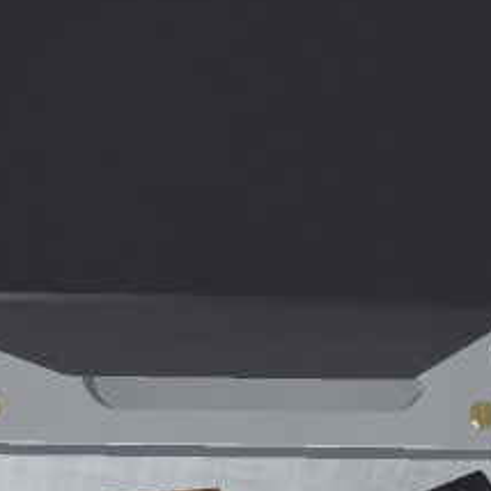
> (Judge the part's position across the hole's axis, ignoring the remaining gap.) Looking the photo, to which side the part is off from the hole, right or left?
Left
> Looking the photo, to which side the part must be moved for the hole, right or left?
Right
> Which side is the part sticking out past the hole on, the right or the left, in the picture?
left
